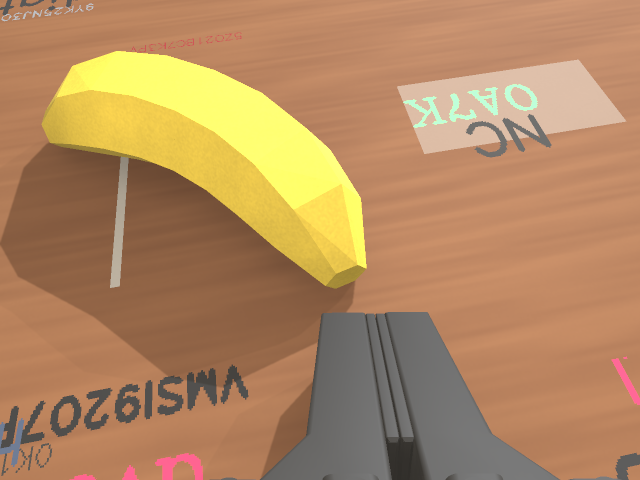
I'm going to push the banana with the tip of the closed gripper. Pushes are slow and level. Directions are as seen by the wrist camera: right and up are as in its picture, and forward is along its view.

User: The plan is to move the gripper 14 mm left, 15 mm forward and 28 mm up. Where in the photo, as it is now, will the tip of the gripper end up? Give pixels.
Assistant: (312, 215)

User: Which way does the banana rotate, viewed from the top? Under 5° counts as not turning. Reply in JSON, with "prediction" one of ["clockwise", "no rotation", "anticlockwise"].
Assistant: {"prediction": "anticlockwise"}
